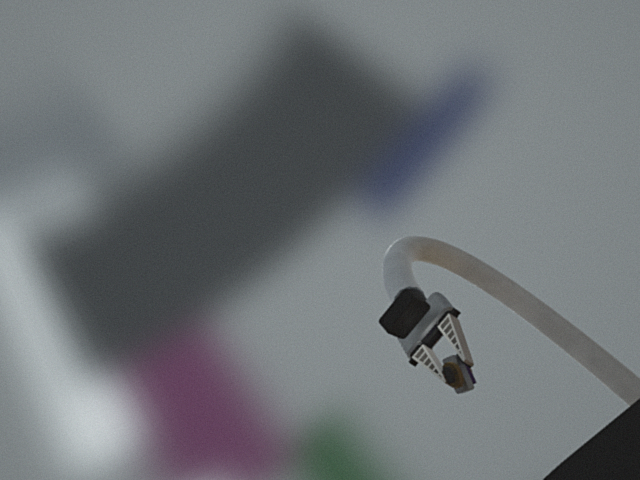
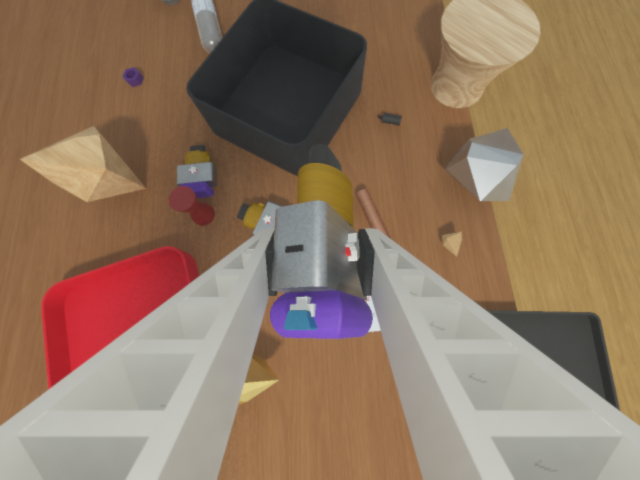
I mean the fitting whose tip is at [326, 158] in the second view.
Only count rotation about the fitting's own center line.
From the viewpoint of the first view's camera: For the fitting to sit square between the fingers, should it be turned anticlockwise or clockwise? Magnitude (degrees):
Anticlockwise, 24.5 degrees

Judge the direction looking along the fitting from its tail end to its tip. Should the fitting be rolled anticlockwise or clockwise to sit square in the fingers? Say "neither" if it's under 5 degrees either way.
Clockwise
